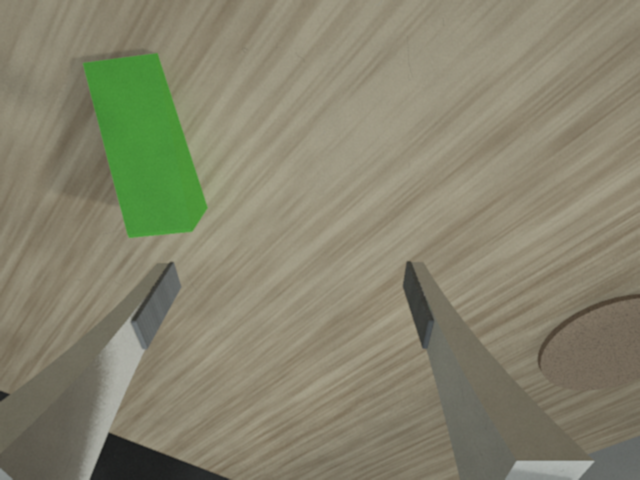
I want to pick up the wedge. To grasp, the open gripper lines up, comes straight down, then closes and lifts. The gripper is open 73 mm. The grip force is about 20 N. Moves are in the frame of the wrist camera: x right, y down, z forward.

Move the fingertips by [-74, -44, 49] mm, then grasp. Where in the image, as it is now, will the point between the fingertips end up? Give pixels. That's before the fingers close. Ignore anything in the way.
[142, 168]

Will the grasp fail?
No

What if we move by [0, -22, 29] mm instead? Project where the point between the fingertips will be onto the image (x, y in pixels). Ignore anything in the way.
[297, 214]

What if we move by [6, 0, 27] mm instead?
[310, 267]

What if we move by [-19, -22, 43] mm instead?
[257, 214]

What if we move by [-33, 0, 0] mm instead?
[189, 273]

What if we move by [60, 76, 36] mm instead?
[437, 441]

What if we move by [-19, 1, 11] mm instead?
[241, 273]

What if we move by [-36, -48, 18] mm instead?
[198, 142]

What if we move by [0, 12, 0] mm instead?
[291, 309]
